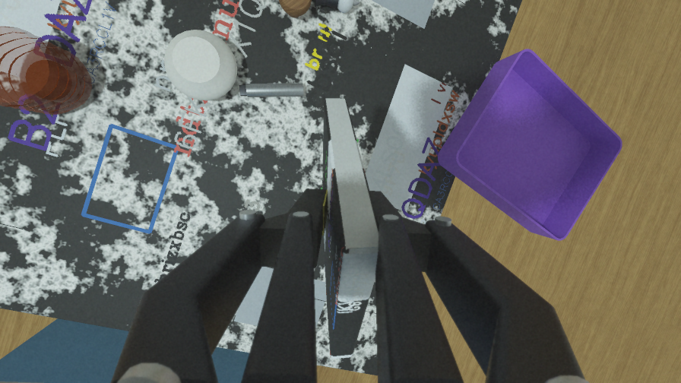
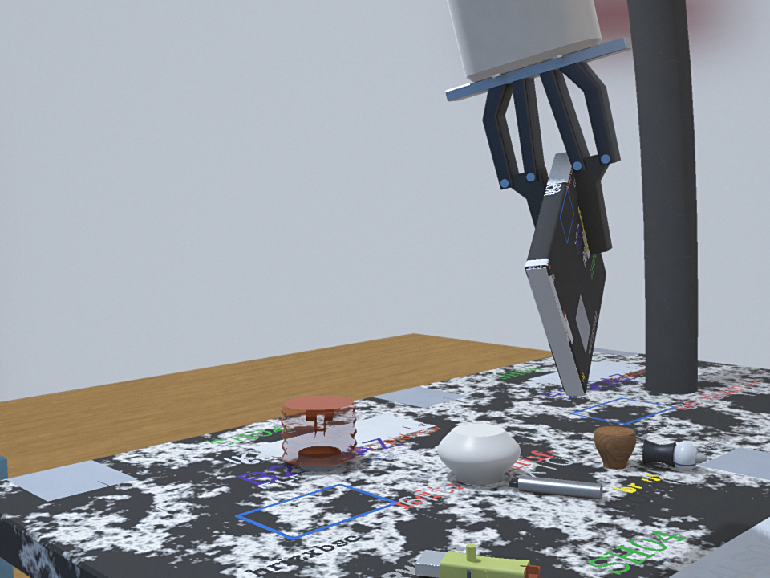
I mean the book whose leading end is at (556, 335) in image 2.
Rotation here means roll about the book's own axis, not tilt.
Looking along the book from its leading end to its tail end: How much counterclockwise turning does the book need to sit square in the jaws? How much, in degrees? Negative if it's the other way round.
7
